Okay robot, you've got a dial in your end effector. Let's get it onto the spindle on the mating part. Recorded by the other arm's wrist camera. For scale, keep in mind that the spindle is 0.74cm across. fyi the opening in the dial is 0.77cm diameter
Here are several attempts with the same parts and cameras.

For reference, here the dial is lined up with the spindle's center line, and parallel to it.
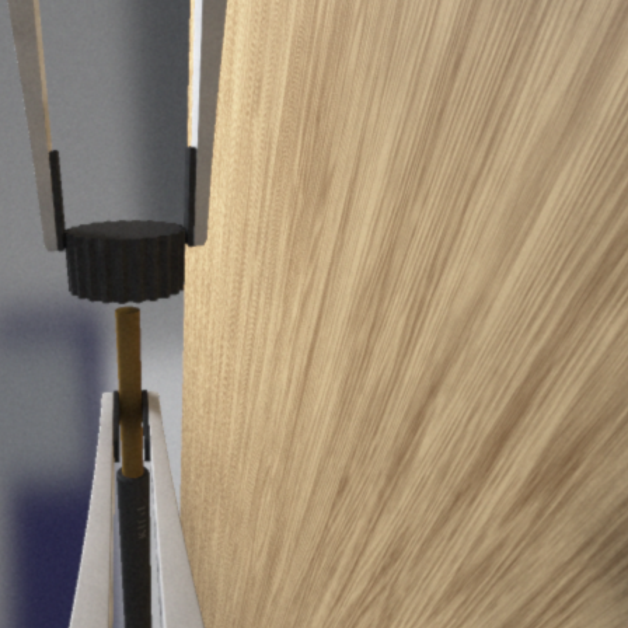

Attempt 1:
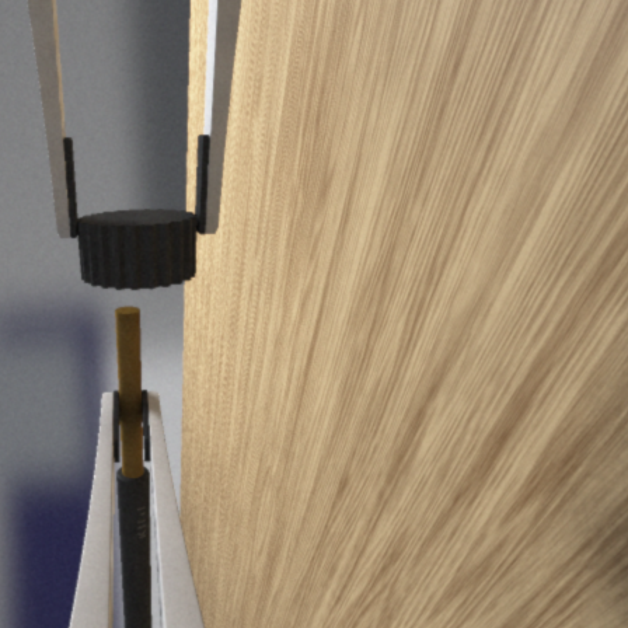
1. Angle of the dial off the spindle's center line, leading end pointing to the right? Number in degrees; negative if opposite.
+1
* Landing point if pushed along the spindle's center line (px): [139, 306]

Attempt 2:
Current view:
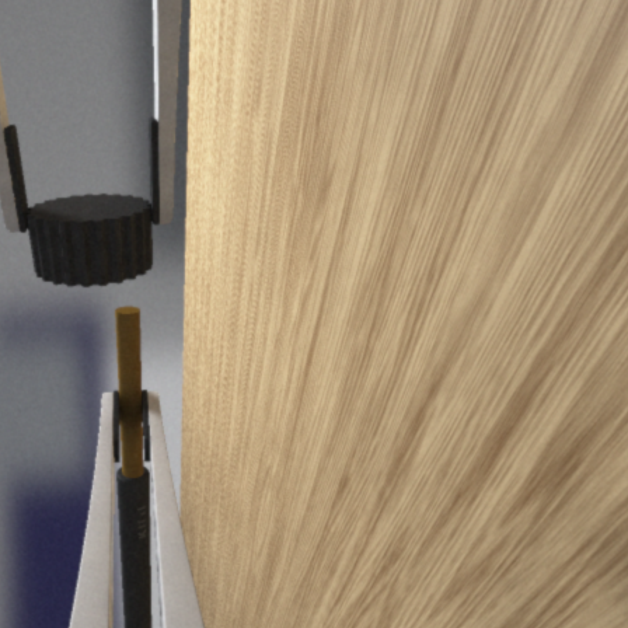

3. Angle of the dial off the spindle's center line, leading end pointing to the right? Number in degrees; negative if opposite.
+1
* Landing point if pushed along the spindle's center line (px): [96, 311]

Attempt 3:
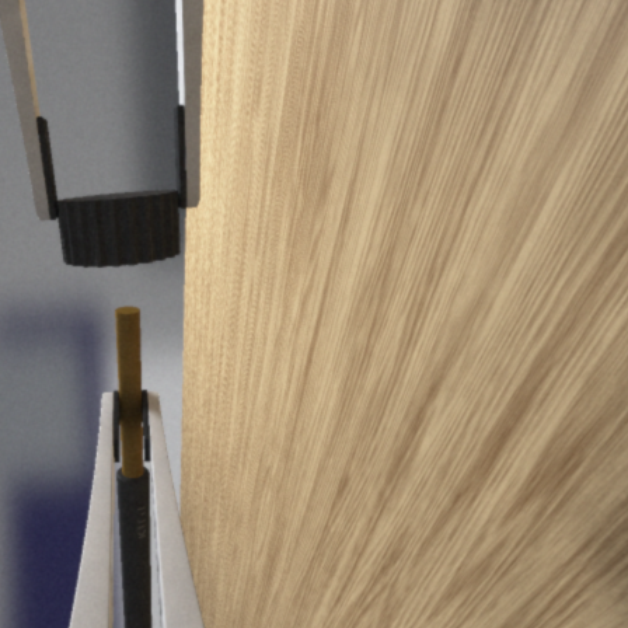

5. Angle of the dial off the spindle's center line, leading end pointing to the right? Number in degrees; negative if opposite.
+3
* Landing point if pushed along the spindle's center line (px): [123, 307]

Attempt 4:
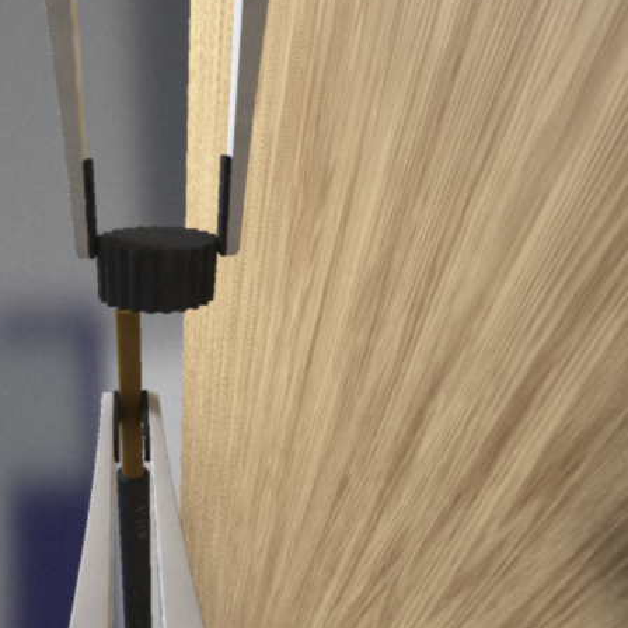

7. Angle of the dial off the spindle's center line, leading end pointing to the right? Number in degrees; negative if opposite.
-1
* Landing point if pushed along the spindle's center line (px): [156, 310]

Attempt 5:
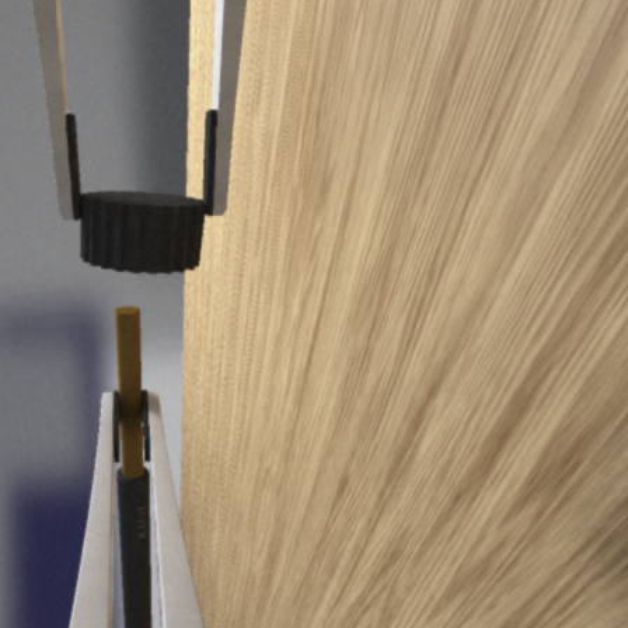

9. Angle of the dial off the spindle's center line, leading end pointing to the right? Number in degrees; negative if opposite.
-5
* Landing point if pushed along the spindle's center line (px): [141, 310]
